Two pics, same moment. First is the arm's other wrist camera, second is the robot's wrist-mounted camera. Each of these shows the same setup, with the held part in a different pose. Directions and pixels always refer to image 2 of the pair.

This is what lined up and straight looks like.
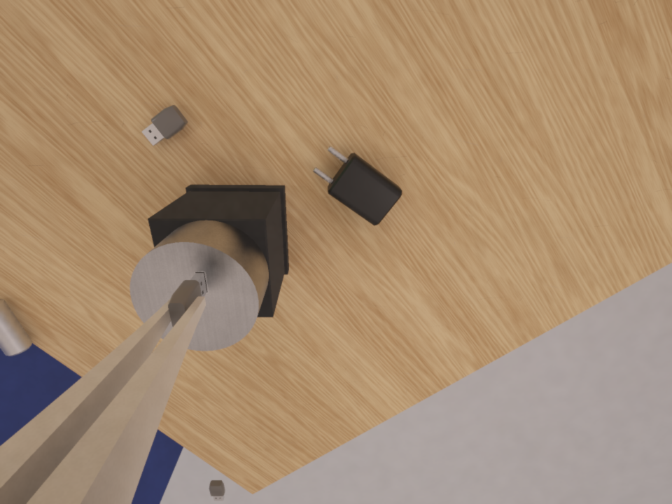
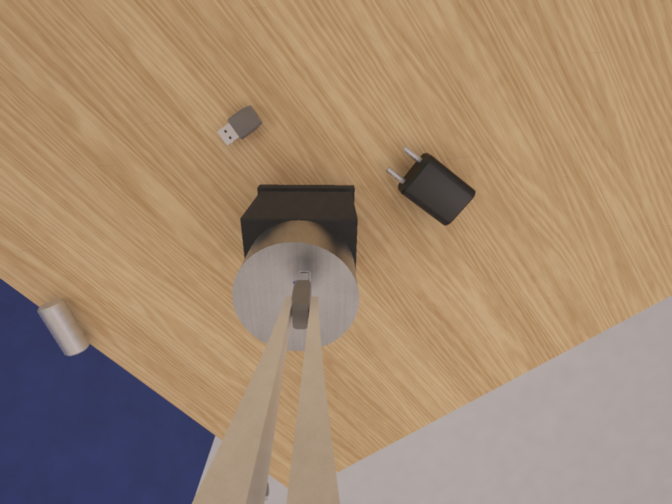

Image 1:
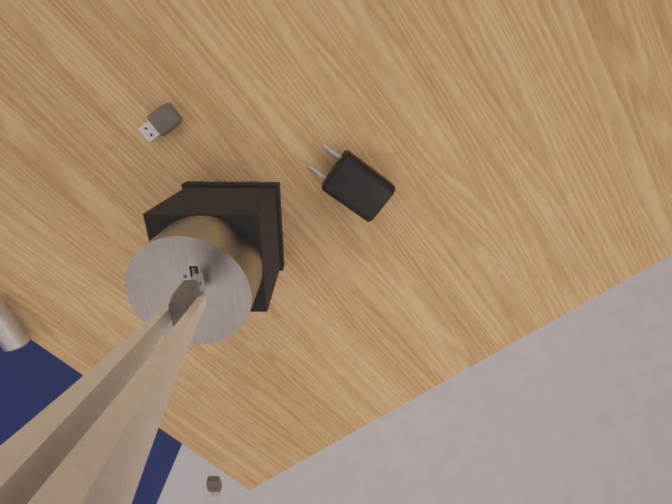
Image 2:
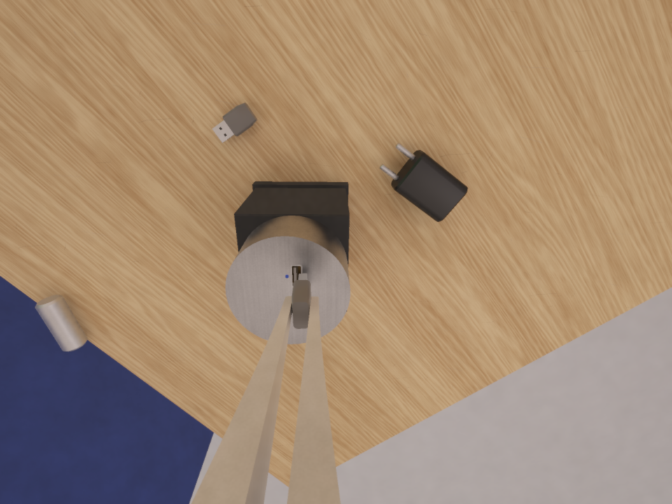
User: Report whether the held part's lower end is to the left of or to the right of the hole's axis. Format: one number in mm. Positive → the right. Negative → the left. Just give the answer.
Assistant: 4.2
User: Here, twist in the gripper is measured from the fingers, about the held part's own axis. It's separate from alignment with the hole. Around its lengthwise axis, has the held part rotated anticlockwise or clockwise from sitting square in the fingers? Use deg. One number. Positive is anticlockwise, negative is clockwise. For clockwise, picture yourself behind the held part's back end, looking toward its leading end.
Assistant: 1
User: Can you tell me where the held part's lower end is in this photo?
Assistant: (303, 283)
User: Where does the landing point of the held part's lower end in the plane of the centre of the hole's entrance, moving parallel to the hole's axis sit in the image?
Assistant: (304, 279)

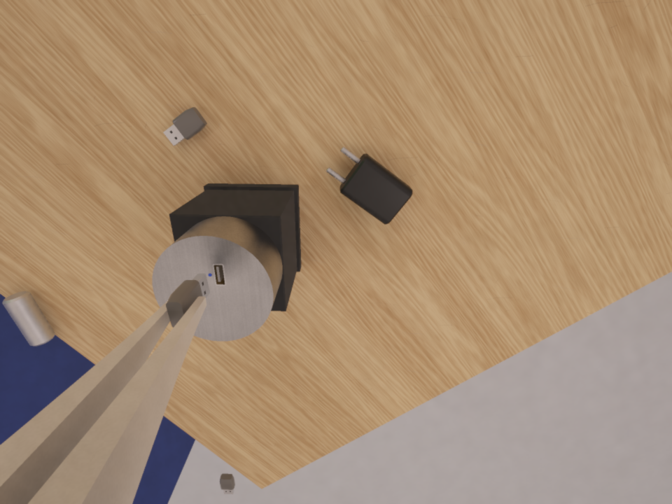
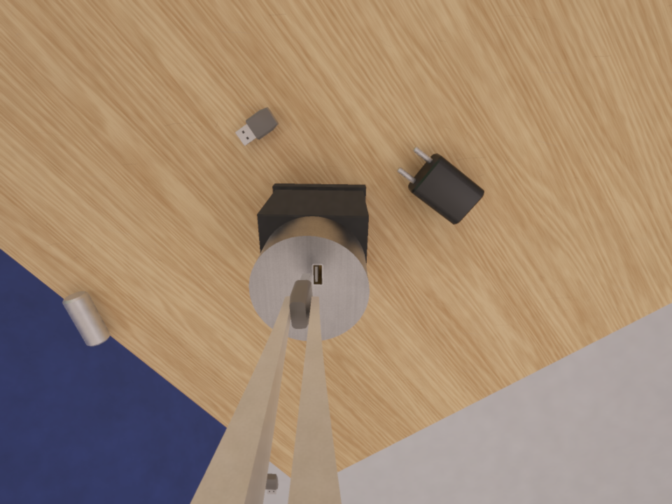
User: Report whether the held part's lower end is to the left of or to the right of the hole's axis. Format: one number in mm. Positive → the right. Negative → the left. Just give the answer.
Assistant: -4.9
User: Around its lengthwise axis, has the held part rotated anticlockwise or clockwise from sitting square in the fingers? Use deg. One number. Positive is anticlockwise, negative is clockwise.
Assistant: 4
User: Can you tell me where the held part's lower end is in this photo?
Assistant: (307, 283)
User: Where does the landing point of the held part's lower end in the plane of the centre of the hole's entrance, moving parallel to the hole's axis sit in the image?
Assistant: (309, 274)

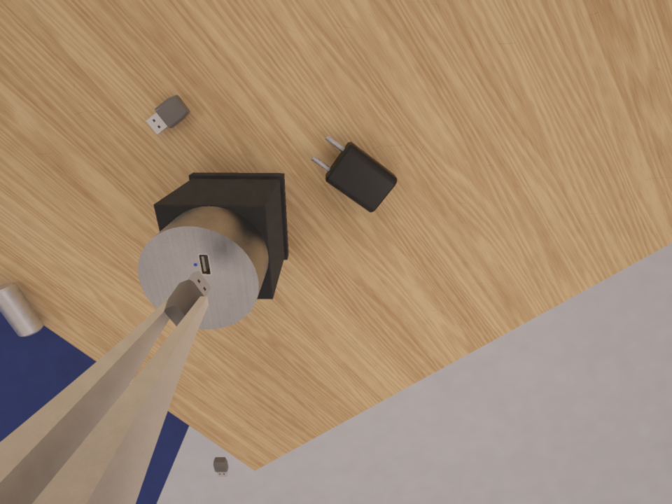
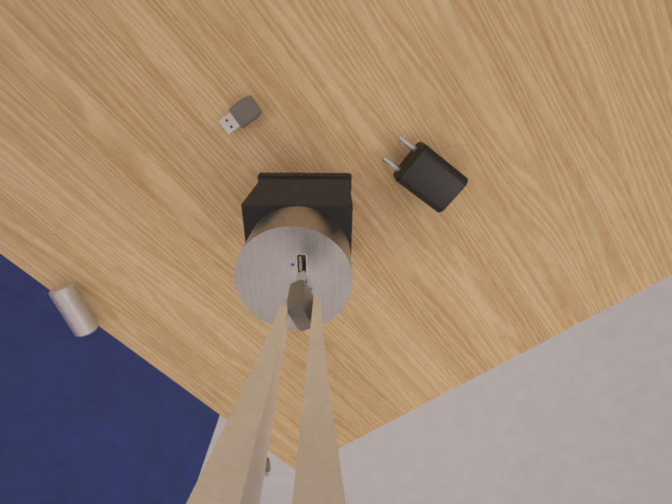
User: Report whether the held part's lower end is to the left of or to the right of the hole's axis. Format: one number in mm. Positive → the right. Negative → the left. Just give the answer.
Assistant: 3.4
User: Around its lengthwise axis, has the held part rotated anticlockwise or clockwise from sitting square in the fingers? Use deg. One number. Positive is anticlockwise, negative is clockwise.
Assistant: 24
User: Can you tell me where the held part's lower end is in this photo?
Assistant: (305, 280)
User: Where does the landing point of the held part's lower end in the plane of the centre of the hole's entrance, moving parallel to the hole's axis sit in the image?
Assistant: (307, 267)

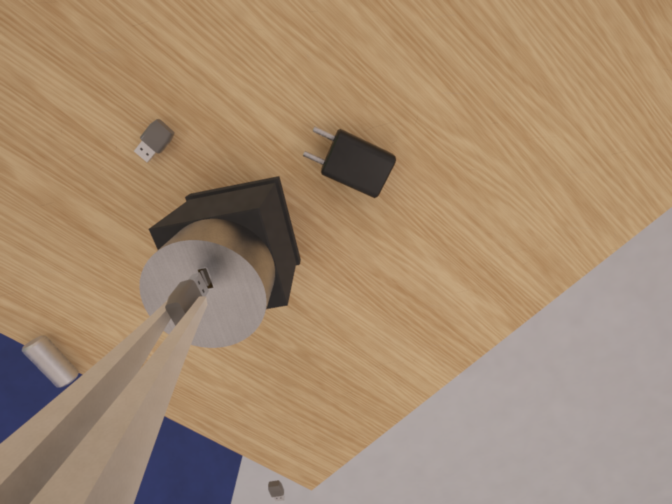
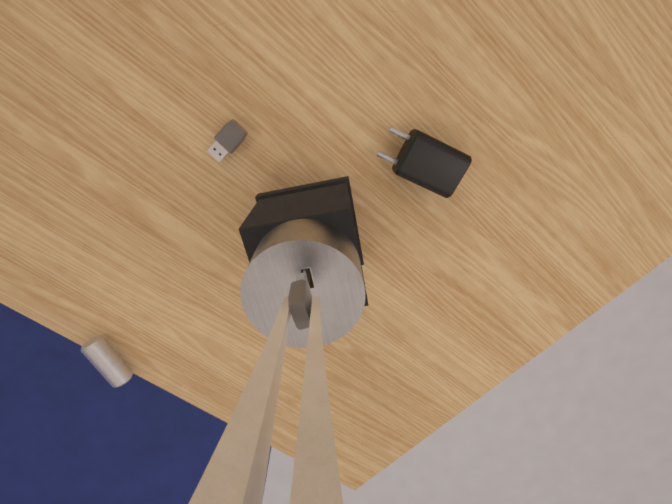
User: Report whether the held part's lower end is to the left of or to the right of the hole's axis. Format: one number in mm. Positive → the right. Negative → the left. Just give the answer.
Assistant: -1.6
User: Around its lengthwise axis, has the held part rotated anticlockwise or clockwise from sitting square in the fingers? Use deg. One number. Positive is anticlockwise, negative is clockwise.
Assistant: 17
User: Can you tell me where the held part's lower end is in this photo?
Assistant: (304, 282)
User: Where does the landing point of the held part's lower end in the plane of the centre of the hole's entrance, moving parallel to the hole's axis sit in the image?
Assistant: (304, 280)
